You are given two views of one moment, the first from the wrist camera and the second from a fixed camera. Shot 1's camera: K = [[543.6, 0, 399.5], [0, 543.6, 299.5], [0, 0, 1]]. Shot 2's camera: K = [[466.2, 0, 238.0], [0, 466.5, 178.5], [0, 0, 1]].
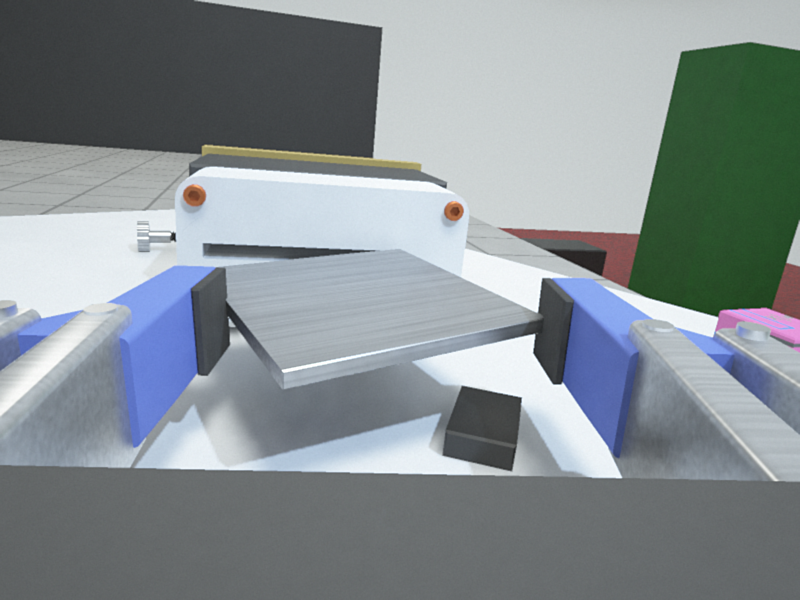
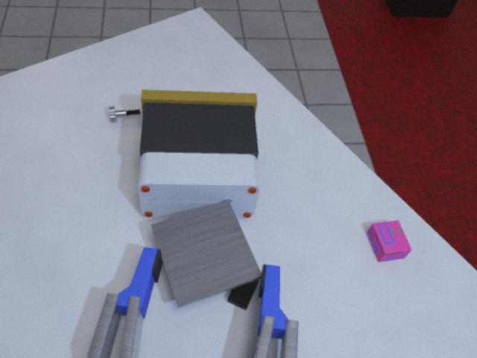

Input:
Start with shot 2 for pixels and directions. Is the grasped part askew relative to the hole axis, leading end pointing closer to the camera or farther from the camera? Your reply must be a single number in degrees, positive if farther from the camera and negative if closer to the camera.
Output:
0
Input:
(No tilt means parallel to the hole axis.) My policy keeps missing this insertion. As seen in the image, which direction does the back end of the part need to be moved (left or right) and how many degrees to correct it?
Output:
Left, 19 degrees
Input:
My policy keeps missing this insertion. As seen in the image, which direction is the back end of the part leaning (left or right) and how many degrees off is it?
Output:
Right, 19 degrees
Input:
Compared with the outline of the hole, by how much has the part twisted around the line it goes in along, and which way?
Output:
Anticlockwise, 3°.
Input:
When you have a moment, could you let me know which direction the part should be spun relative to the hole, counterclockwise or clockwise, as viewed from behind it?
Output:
Clockwise
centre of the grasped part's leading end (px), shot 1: (309, 263)
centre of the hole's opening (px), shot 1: (308, 255)
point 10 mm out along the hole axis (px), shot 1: (309, 263)
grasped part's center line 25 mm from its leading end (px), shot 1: (346, 289)
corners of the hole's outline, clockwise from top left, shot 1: (202, 242), (405, 251), (404, 266), (202, 258)
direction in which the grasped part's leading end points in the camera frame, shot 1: [-0.51, -0.31, 0.80]
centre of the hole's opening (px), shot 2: (190, 201)
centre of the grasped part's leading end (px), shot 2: (190, 213)
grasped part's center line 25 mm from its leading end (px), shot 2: (201, 242)
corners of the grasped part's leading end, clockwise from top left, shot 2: (150, 224), (228, 200), (228, 202), (151, 226)
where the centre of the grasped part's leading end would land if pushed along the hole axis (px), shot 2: (190, 200)
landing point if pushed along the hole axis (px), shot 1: (308, 254)
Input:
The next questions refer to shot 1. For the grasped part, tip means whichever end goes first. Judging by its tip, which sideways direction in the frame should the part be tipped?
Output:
Right
